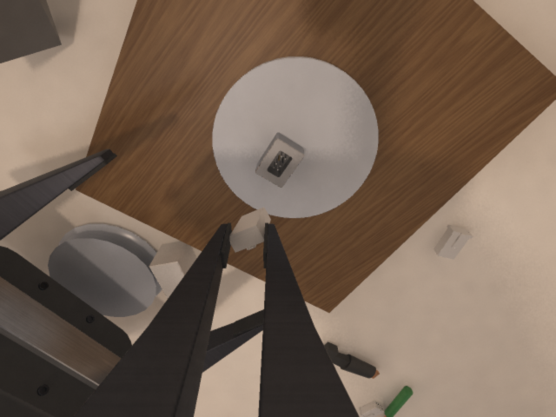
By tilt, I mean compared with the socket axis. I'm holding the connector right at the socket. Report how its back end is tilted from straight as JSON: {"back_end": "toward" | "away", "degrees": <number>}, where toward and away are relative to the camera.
{"back_end": "toward", "degrees": 7}

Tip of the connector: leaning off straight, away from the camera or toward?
Away

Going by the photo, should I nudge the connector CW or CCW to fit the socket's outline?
Nudge it 31° CCW.

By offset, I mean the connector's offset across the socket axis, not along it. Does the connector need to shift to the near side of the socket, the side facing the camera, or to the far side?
near

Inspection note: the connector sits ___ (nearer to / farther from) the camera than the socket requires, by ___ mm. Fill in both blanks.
Farther from, 18 mm

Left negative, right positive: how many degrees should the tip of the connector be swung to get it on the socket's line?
-7°

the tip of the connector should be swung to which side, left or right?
left

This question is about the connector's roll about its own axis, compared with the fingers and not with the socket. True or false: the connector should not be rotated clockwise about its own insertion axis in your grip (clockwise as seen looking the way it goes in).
False

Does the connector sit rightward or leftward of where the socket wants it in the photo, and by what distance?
Leftward, 8 mm

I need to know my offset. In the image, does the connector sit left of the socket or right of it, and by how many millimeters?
Left of it, 8 mm
